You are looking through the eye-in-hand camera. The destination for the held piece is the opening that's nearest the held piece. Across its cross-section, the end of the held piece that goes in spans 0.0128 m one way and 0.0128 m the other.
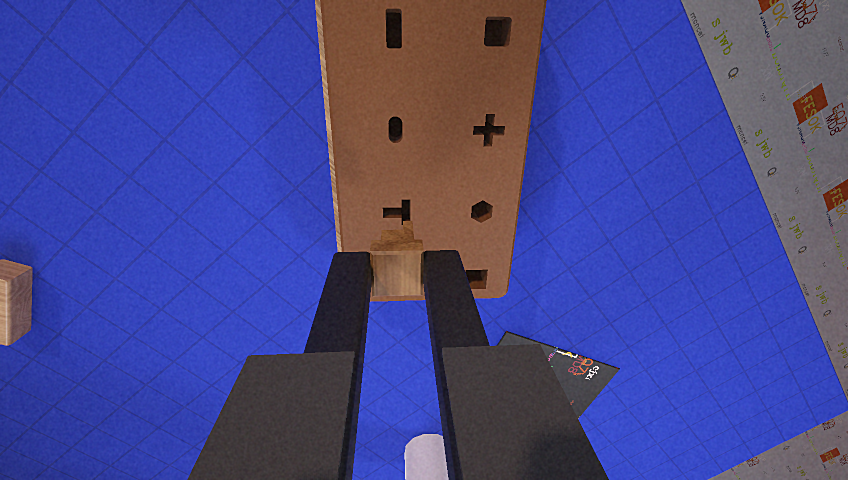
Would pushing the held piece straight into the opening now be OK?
Yes. It's lined up and straight, so push it straight in.
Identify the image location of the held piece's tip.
[397, 235]
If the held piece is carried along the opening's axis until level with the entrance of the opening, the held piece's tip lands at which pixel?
[396, 212]
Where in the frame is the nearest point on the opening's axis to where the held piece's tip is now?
[397, 235]
